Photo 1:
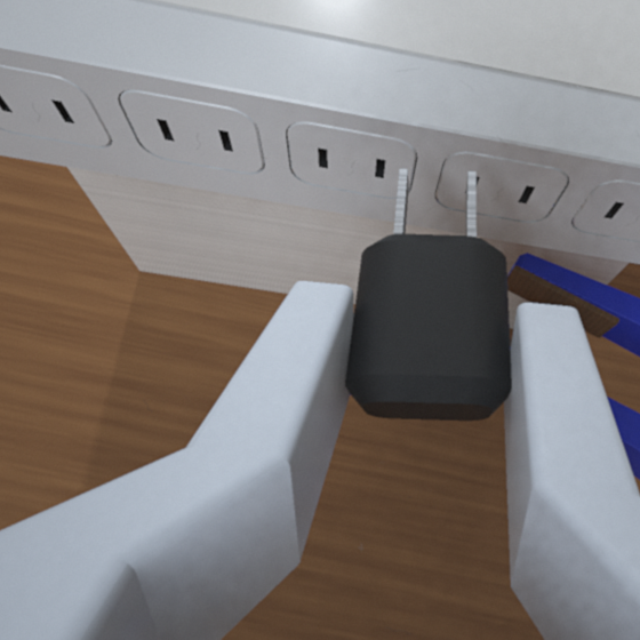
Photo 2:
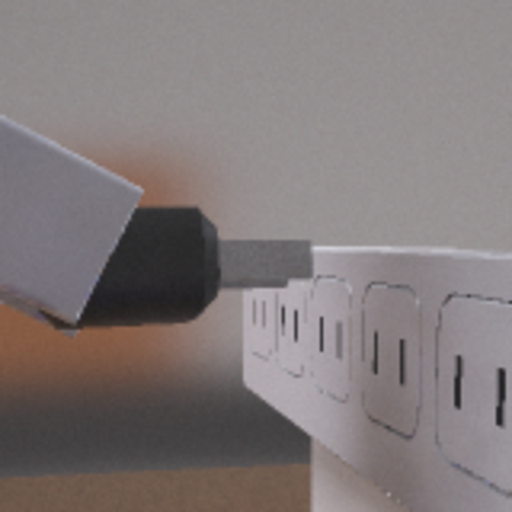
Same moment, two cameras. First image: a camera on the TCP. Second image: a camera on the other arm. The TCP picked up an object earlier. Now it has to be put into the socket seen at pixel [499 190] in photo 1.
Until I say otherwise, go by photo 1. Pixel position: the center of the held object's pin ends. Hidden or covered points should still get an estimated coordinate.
[437, 178]
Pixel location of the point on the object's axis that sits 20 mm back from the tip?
[433, 273]
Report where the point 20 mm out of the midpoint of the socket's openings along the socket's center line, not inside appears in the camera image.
[495, 268]
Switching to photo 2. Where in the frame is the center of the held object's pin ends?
[300, 264]
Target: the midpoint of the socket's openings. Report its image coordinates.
[388, 357]
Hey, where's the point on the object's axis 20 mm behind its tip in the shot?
[180, 267]
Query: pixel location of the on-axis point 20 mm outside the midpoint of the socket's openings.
[261, 360]
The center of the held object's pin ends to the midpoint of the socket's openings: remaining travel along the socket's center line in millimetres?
10 mm
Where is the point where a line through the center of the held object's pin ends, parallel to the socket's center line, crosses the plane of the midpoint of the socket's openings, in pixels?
[360, 264]
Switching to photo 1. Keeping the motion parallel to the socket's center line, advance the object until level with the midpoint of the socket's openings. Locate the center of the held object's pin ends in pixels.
[442, 137]
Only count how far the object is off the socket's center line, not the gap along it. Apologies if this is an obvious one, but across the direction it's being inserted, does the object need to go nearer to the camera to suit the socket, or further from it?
further
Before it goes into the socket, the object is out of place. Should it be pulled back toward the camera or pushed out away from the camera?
Pushed out
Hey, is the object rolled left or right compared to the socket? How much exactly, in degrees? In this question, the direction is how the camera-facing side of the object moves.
left, 8.3°
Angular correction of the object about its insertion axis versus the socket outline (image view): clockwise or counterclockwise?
clockwise
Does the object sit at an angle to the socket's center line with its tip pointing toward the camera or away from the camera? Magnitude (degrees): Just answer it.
toward, 1.1°
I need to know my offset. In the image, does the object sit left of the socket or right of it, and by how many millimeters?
Left of it, 13 mm
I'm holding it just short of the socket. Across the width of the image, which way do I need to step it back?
To the right.
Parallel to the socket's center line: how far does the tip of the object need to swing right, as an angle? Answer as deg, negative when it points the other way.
3.9
